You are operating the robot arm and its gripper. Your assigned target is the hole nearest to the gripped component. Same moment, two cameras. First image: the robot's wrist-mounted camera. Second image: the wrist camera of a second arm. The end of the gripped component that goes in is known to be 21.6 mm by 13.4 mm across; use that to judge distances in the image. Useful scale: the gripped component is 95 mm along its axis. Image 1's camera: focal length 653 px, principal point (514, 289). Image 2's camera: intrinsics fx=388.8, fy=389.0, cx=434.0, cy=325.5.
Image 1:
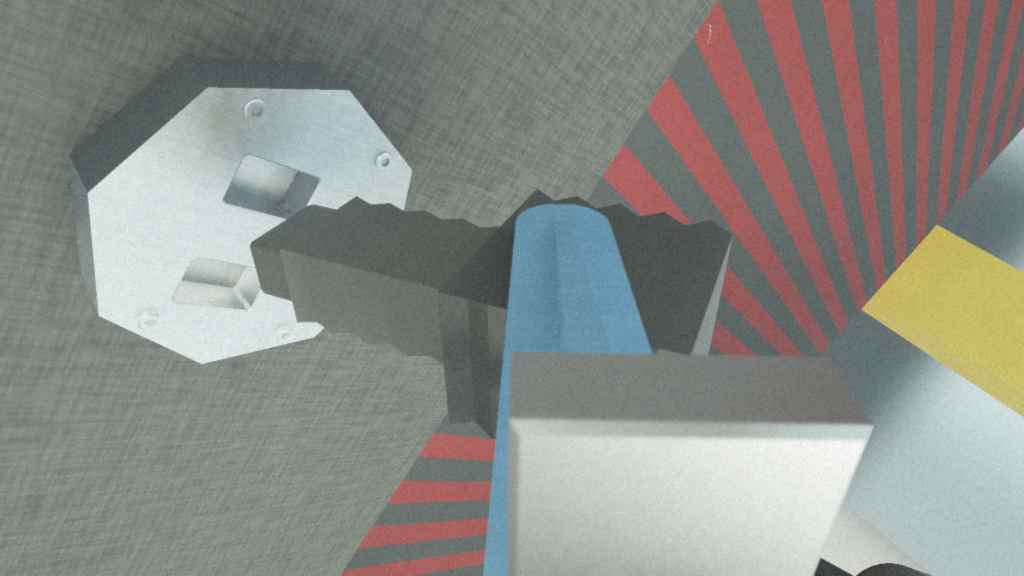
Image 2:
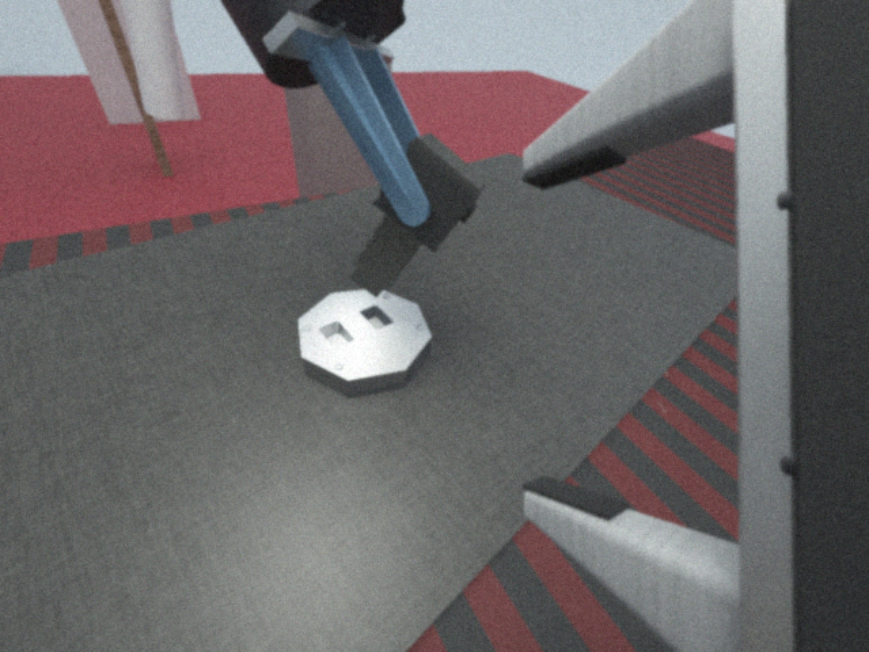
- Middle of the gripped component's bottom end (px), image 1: (286, 246)
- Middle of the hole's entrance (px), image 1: (274, 190)
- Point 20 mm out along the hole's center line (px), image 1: (307, 231)
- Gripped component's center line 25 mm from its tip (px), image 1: (377, 269)
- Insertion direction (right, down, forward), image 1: [-0.61, -0.58, 0.55]
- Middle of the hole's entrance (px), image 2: (376, 316)
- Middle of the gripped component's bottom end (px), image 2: (366, 284)
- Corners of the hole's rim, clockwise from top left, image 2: (358, 311), (375, 304), (394, 321), (376, 329)
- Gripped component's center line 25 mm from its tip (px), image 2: (386, 256)
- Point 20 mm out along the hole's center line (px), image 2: (376, 293)
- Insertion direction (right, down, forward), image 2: [-0.09, 0.74, 0.67]
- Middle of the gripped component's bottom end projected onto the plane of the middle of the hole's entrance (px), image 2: (367, 312)
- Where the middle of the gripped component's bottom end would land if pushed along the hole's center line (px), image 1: (246, 193)

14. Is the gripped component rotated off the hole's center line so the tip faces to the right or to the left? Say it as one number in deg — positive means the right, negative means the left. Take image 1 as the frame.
-30

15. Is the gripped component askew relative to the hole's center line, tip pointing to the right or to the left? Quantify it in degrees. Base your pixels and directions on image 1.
30° left

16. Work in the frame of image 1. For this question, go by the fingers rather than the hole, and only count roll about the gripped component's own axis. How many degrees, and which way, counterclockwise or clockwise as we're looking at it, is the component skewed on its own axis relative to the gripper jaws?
3 degrees counterclockwise

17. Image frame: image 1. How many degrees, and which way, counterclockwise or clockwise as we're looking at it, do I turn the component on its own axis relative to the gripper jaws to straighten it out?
3 degrees clockwise

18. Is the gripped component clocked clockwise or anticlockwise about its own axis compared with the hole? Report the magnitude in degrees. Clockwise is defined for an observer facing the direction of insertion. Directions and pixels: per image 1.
33° anticlockwise

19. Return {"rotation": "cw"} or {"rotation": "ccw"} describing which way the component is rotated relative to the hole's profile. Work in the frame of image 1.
{"rotation": "ccw"}

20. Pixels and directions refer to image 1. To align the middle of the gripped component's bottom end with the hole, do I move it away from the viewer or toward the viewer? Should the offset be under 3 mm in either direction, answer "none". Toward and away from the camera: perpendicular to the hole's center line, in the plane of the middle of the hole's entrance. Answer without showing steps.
Away
